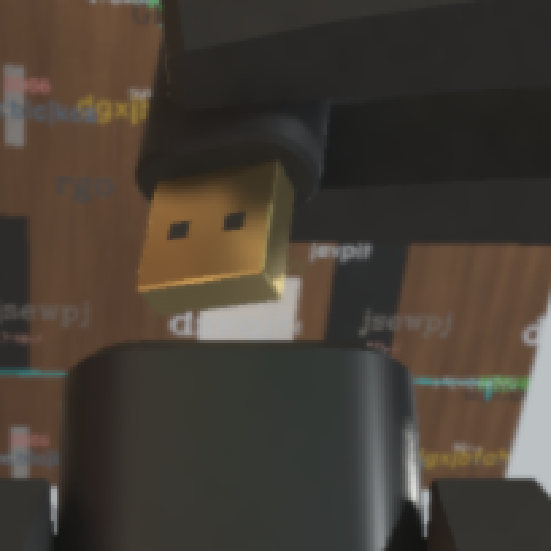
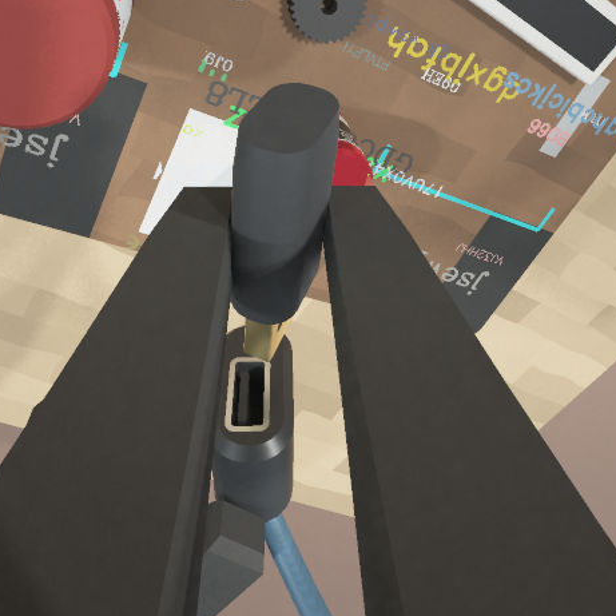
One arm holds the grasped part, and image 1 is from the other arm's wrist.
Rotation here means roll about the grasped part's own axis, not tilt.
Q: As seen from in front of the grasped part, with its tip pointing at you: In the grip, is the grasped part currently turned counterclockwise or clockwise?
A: counterclockwise
